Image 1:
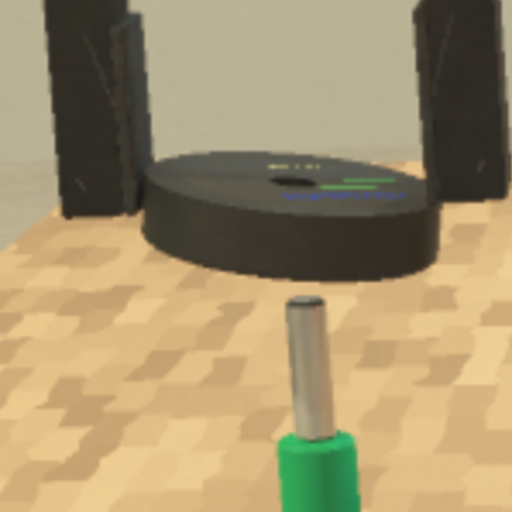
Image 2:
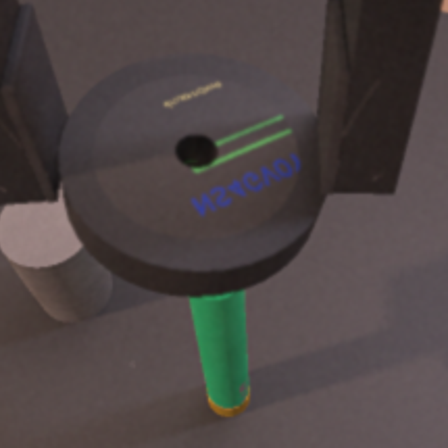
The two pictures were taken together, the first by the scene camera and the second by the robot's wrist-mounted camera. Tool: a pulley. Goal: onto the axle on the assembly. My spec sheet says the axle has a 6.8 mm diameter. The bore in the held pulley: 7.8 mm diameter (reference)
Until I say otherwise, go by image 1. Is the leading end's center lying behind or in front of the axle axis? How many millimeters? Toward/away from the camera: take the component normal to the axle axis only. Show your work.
Image 1: leading end at [288, 246], axle at [305, 298]
Image 2: leading end at [192, 184], axle at [207, 216]
Let g be the gap along the axis, d the offset away from image 1's camera, and s the offset to the right in image 1
s ≈ -2.1 mm
In image 1 it looks 8.6 mm out along the axis: 0.98 g + 0.21 d = 8.6
In image 2 it looks 6.3 mm out along the axis: 0.54 g + 0.84 d + 0.01 s = 6.3
Solving: g = 8.3 mm, d = 2.2 mm
So: behind, 2.2 mm
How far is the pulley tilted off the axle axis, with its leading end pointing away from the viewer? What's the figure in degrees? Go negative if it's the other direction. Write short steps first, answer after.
If it were straight, the pulley would be seen about 79° from end-on
It's seen about 77° from end-on
Its top leans 79 - 77 = 2° toward the viewer, so its leading end points away from the viewer
So: 2
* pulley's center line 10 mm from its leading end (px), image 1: [292, 187]
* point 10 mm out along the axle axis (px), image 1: [300, 238]
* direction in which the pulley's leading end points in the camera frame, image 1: [-0.05, 0.99, 0.15]
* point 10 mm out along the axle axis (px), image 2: [204, 187]
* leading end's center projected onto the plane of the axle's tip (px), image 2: [195, 208]
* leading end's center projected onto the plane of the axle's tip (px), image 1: [292, 296]
